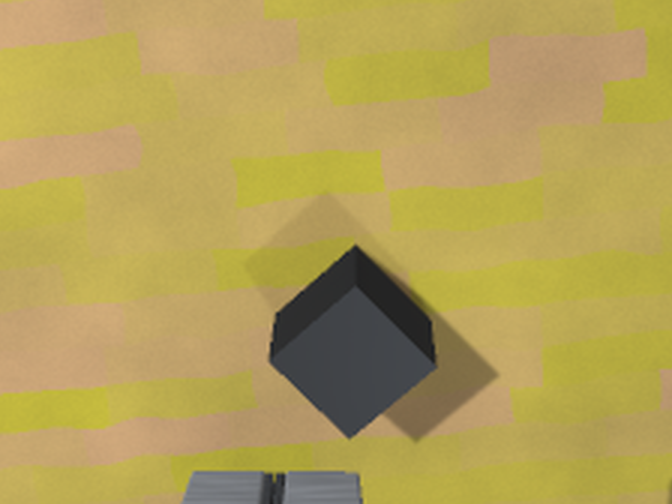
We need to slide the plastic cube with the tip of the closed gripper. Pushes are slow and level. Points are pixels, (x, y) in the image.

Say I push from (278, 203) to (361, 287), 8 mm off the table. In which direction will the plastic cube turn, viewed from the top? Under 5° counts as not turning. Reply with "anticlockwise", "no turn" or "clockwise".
clockwise
